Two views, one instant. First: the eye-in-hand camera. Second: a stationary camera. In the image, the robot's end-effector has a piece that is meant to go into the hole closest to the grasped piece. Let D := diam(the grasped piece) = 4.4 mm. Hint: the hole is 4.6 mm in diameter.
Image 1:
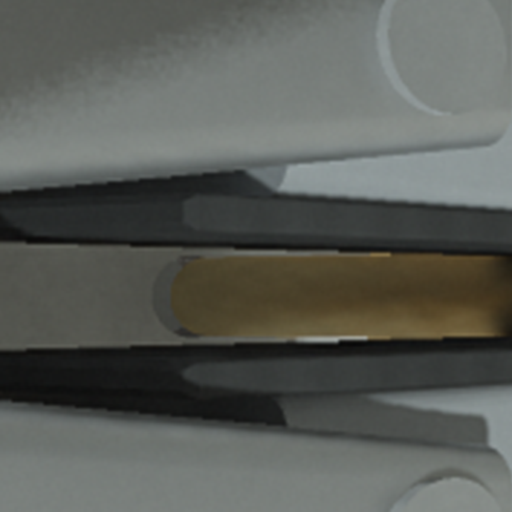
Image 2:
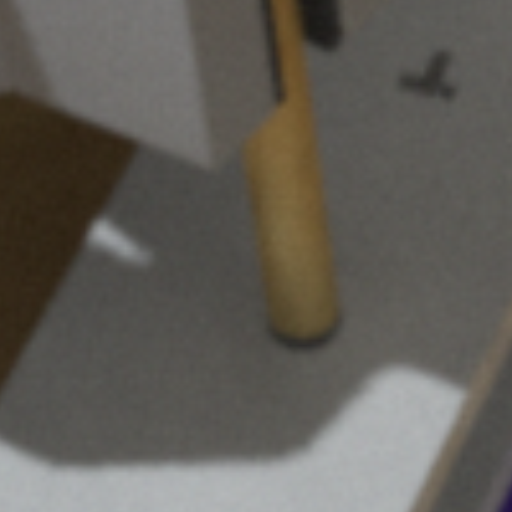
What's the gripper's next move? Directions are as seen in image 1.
It's lined up and straight, so slide it straight in.
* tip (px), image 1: (209, 296)
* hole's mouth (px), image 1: (193, 296)
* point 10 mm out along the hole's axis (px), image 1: (316, 296)
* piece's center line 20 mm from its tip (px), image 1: (470, 296)
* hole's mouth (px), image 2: (304, 321)
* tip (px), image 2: (303, 309)
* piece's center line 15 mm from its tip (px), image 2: (279, 143)
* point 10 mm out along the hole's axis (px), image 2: (288, 214)
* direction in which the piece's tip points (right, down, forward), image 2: [0.00, 0.53, 0.85]
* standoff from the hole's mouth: 1.2 mm
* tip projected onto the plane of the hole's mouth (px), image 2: (305, 322)
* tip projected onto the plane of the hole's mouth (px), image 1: (195, 296)
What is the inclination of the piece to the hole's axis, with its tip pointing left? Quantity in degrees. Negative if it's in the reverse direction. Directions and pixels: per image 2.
0
